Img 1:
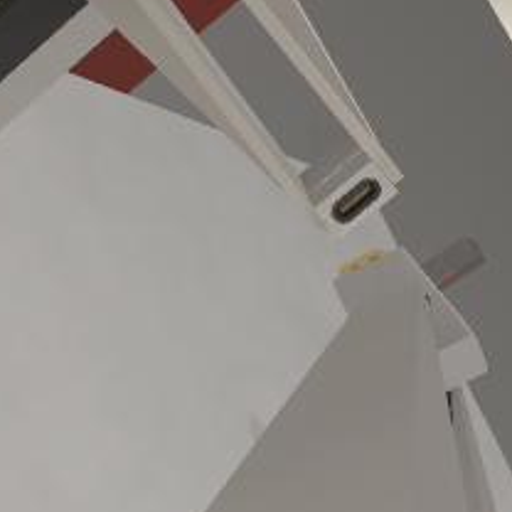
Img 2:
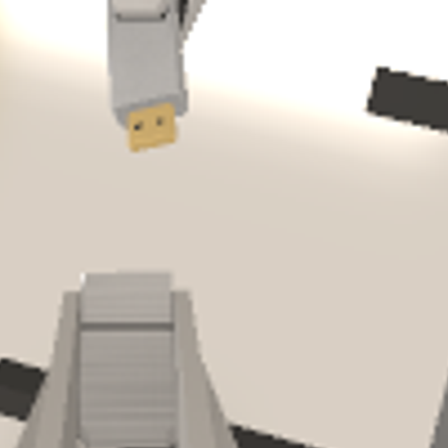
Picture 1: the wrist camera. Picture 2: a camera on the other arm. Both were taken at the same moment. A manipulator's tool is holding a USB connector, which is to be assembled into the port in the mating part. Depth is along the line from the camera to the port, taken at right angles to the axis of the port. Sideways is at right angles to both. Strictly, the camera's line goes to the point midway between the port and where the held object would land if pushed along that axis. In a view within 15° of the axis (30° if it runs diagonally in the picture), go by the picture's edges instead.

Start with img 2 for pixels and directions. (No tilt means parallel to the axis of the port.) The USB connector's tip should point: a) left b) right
a
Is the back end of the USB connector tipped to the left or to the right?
left
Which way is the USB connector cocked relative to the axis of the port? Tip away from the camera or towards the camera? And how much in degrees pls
Towards, 5 deg
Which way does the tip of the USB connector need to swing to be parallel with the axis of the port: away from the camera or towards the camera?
Away
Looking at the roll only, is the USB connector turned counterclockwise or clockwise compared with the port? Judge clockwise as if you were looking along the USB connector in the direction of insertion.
Clockwise
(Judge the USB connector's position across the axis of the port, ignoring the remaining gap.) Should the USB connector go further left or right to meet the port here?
left
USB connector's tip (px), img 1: (361, 262)
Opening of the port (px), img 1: (356, 200)
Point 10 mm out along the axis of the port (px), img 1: (365, 217)
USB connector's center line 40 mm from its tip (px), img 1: (440, 370)
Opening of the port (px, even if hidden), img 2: (127, 284)
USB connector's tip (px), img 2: (153, 144)
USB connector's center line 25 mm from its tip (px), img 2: (143, 34)
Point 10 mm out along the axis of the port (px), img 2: (127, 225)
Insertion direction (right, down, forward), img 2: [0.01, 0.79, -0.62]
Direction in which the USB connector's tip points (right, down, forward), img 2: [0.06, 0.73, -0.68]
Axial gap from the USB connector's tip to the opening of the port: 25.2 mm
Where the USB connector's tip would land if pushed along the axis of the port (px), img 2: (155, 283)
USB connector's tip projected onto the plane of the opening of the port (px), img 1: (338, 215)
